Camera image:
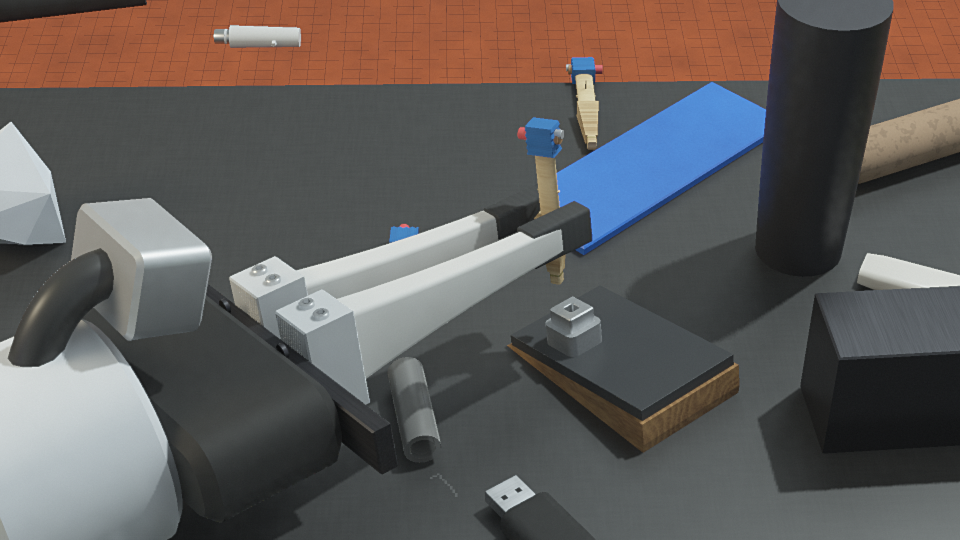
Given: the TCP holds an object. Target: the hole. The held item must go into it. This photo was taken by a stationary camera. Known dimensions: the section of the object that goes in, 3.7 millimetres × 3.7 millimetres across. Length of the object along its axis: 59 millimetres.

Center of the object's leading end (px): [557, 281]
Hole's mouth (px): [571, 307]
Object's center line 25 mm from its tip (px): [550, 216]
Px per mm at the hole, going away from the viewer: 1.6
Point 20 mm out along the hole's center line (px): [566, 256]
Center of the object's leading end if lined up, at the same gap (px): [570, 292]
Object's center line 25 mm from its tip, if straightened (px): [550, 216]
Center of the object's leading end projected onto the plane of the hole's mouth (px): [558, 296]
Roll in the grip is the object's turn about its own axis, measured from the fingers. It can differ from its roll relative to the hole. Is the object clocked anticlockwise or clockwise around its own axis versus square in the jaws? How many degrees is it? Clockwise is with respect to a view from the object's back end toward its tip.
Hard to tell from this view: probably between 19.0° anticlockwise and 58.0° anticlockwise. A closer look or another angle would help.
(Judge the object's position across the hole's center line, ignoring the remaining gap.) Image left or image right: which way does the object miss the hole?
Image left
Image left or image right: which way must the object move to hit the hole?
Image right
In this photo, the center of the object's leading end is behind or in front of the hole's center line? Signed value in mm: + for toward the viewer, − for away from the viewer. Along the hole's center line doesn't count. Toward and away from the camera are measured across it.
-7.9
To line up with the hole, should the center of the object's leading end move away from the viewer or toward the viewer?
Toward
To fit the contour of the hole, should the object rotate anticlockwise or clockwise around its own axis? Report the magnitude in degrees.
Unclear from this view: somewhere between 55.0° clockwise and 16.0° clockwise. A closer look or another angle would help.
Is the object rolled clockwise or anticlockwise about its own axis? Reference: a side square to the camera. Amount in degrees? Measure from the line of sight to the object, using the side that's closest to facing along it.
Can't tell exactly from this view: probably between 59.0° clockwise and 20.0° clockwise. A closer look or another angle would help.
